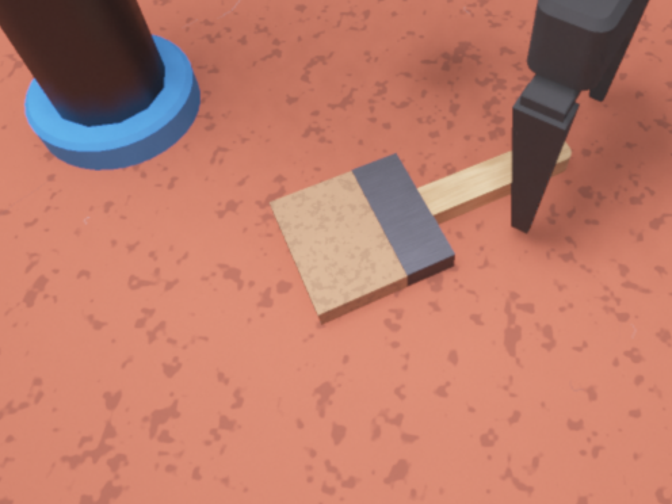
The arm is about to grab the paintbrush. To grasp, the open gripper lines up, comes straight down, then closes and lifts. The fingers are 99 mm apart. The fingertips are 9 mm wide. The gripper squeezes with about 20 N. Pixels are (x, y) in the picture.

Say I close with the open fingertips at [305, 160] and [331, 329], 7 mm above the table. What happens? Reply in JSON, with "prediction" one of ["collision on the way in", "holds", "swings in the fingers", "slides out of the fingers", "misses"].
{"prediction": "holds"}
